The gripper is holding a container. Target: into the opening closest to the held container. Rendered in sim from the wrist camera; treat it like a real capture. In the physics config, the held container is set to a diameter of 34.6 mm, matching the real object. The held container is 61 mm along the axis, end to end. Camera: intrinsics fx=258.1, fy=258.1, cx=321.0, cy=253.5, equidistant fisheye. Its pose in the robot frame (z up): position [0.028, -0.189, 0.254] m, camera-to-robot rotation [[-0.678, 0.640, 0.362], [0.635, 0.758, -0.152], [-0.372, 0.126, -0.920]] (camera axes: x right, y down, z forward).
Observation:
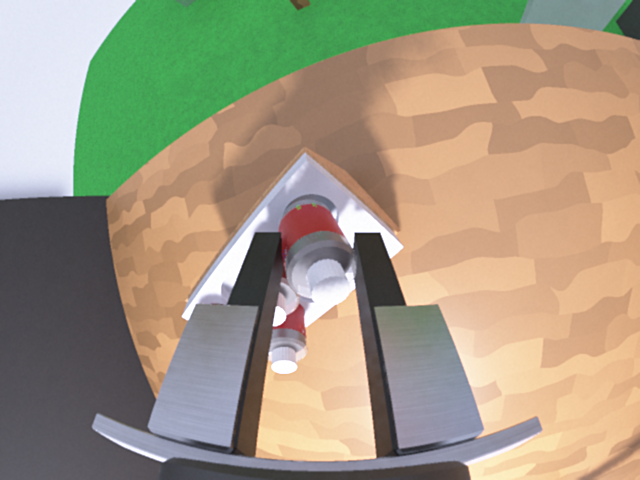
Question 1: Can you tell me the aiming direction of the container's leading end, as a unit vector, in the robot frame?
[0.08, -0.69, -0.72]
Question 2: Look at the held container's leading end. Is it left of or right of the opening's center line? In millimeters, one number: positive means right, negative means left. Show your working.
Leading end at (305, 224), opening at (310, 220)
Gap along the axis ≈ 4.3 mm
Pushed straight in, it lands at (305, 220)
Its miss has a component of 5.9 px left
Scale that way ≈ 1.58 px/mm
Offset = 5.9 / 1.58 = 3.7 mm
Answer: -3.7
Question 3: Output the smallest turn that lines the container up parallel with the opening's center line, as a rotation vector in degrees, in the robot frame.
[5, 4, -3]
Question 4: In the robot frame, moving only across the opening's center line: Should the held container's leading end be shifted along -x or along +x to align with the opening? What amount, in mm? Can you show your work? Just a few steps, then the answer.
Move right ≈ 3.7 mm, along [-0.75, 0.52, -0.42]
Move farther from the camera ≈ 0.4 mm, along [0.67, 0.58, -0.47]
x: 3.7 × -0.75 + 0.4 × 0.67 = -2.5 mm
Answer: -x, 2.5 mm
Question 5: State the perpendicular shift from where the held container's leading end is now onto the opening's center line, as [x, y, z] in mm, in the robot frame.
[-2.5, 2.2, -1.7]
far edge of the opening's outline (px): (313, 244)
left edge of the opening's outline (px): (282, 224)
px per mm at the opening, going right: 1.6
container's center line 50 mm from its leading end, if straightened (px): (311, 276)
